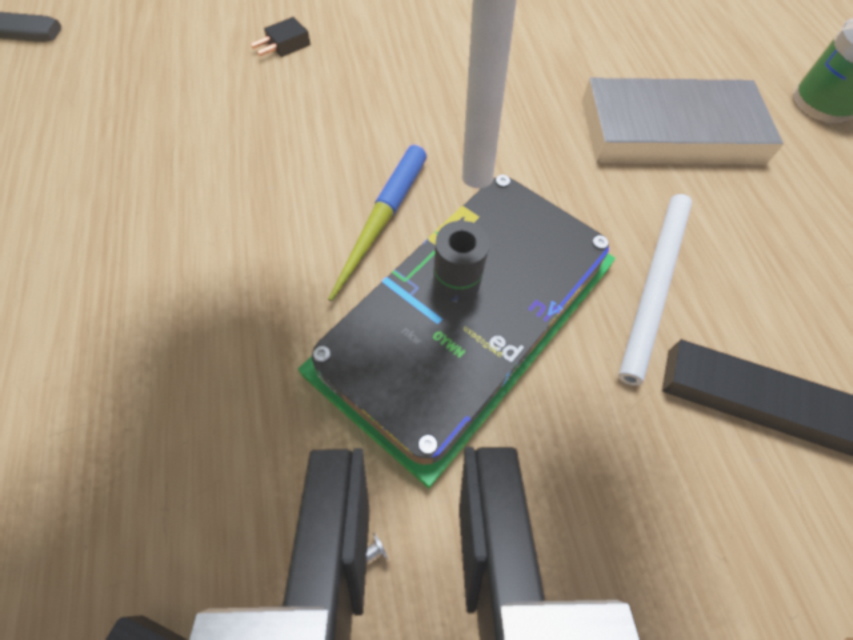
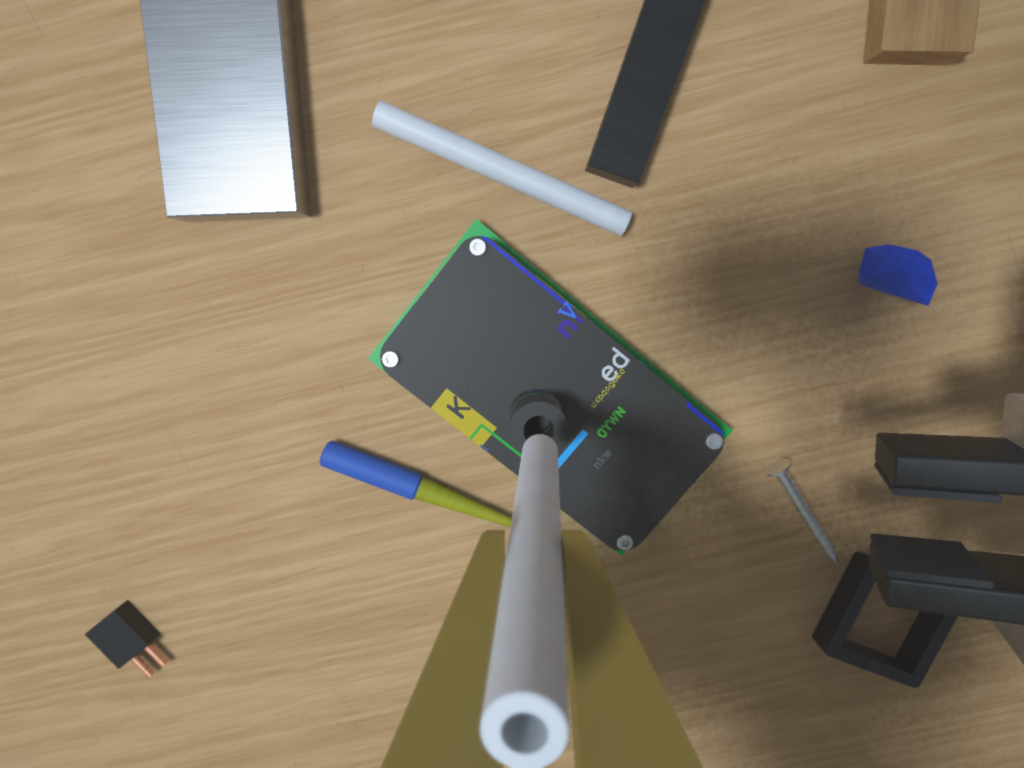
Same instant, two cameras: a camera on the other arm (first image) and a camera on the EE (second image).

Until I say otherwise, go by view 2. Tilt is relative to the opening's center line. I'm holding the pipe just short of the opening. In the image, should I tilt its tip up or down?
Down
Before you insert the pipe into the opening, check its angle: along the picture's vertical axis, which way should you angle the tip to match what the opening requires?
Down
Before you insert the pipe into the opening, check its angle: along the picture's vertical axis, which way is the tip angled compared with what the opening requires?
Up
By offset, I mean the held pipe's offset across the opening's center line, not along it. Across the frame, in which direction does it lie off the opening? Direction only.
left
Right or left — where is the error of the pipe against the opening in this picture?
Left
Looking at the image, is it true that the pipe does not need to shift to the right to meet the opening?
No
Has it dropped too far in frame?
No
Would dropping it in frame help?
Yes
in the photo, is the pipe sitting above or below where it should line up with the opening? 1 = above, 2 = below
1
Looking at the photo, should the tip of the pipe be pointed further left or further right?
It should be pointed further left.
